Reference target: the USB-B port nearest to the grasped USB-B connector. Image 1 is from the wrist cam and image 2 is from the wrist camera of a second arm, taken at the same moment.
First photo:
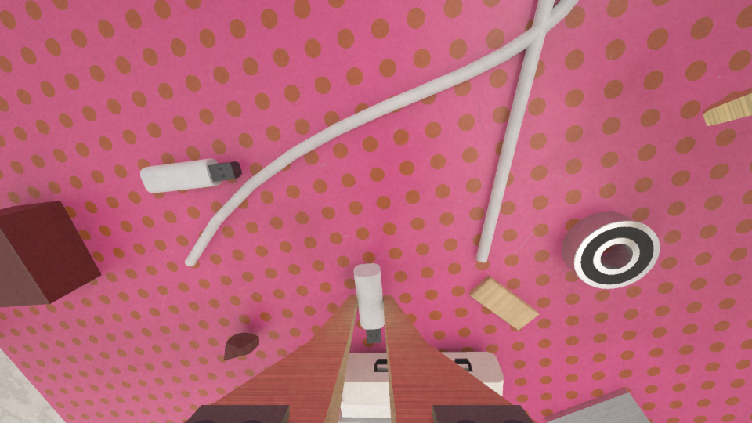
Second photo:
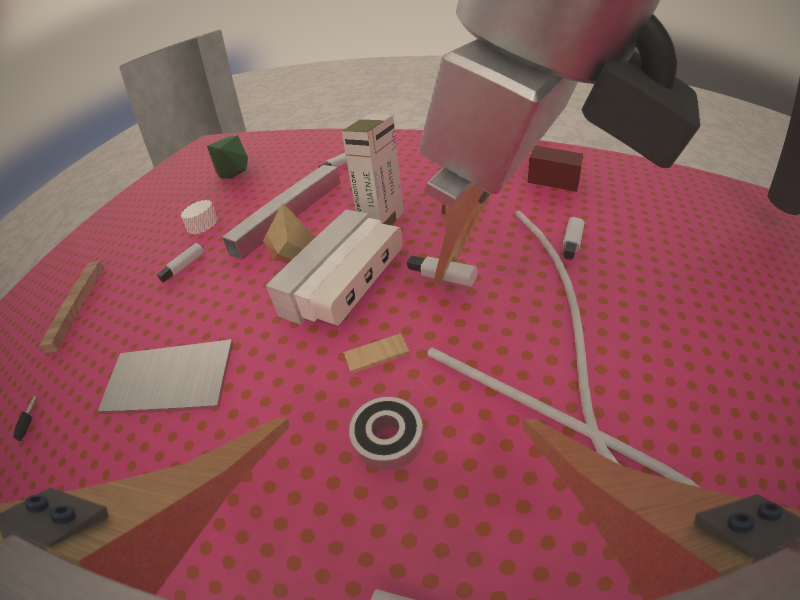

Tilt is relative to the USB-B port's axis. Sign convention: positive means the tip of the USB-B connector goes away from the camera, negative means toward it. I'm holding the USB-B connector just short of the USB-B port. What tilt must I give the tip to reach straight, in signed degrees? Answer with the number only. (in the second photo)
-4

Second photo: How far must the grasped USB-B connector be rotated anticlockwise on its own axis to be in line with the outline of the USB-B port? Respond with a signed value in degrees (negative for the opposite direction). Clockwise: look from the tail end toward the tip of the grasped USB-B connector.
-5

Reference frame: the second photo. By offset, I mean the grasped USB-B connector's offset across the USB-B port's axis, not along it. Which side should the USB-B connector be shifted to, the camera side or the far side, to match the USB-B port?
The camera side, 4.4 mm.

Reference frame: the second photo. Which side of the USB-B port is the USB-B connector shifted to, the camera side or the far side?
The far side, 4.4 mm.

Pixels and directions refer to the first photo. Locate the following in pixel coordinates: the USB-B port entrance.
(382, 365)

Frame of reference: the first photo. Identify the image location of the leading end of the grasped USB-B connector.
(374, 337)

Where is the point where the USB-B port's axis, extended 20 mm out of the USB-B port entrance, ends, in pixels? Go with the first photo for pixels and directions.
(378, 338)

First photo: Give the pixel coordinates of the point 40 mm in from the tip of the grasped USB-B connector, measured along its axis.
(368, 281)

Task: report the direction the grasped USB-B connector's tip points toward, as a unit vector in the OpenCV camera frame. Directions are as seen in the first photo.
[0.08, 0.91, 0.41]

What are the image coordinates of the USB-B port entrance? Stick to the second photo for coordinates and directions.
(385, 256)

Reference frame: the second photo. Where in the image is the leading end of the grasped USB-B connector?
(409, 262)

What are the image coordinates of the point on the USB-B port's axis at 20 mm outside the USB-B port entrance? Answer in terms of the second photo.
(410, 262)

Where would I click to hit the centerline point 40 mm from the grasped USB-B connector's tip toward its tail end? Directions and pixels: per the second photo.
(462, 274)

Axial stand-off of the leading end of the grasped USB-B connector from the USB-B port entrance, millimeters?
17.4 mm

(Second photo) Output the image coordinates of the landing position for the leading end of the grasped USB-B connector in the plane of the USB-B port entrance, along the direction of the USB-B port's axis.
(388, 257)

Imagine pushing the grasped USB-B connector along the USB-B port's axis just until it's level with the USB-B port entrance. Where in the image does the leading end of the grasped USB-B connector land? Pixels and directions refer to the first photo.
(377, 360)

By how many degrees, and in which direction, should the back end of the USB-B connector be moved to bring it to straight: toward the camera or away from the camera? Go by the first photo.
4°, away from the camera
